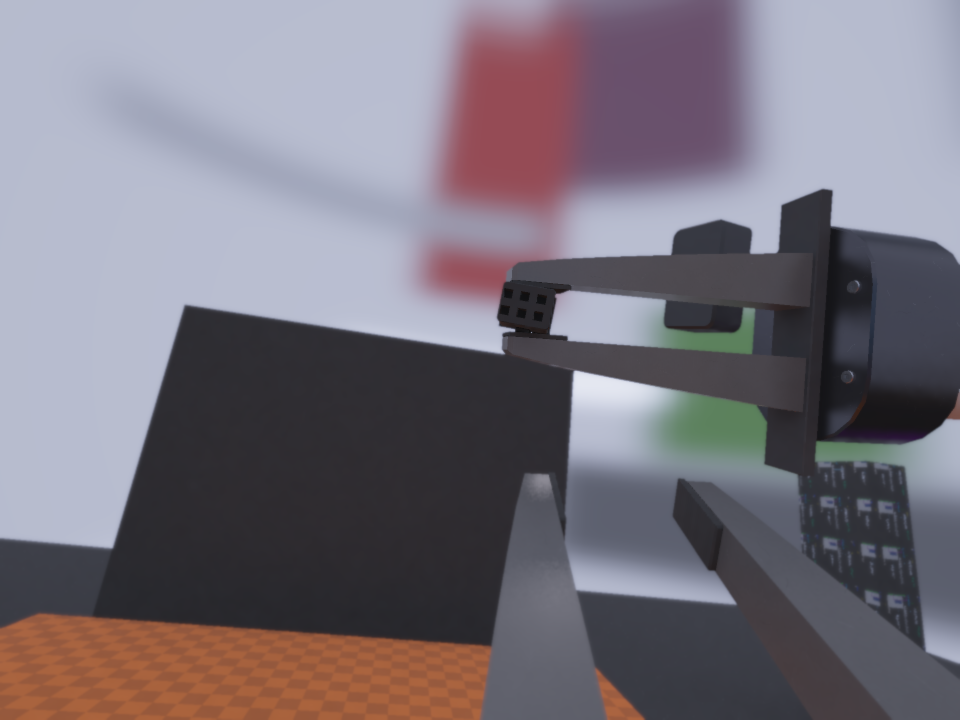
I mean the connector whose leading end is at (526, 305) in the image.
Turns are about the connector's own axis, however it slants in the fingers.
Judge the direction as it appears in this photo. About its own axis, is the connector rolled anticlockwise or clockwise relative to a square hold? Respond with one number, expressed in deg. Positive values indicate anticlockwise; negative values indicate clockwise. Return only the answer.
-8

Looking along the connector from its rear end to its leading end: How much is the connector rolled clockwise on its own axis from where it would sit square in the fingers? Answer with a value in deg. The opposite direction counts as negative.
-8

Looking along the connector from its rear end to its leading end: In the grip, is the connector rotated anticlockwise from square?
yes

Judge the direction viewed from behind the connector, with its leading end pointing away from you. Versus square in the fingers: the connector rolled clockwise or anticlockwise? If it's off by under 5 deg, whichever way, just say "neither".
anticlockwise
